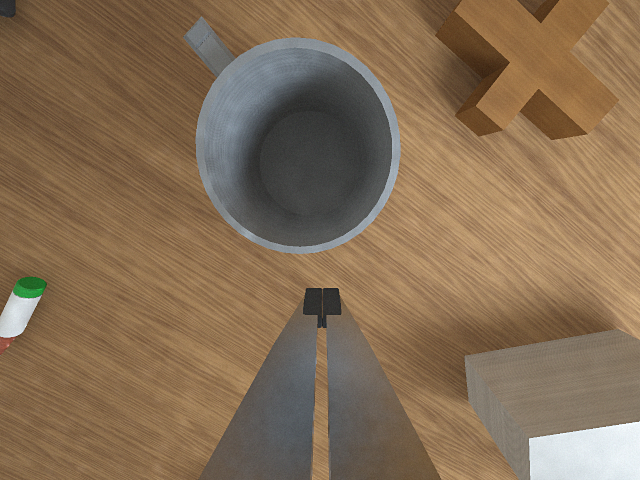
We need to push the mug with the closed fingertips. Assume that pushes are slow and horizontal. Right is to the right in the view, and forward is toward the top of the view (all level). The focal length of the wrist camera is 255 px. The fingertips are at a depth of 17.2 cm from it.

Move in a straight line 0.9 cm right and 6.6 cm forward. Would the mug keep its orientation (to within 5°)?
No.
